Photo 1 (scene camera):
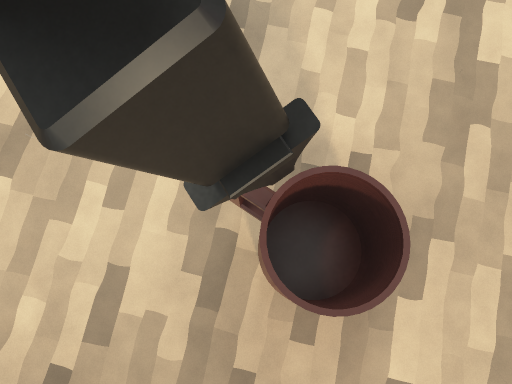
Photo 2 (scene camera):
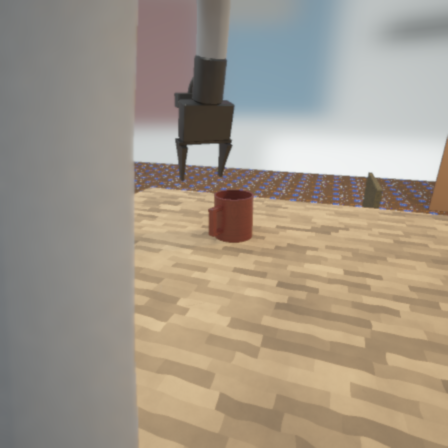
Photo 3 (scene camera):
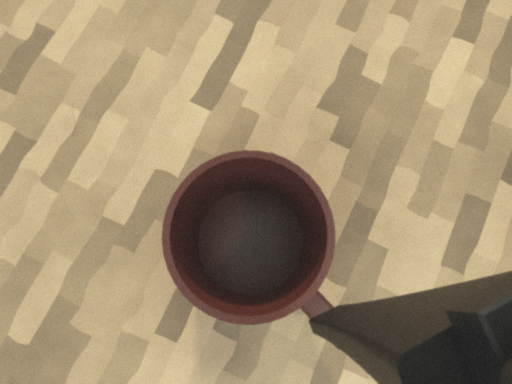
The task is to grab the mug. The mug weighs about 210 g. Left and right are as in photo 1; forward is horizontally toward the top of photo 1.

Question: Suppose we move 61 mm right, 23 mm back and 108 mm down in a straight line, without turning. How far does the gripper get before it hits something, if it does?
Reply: About 119 mm
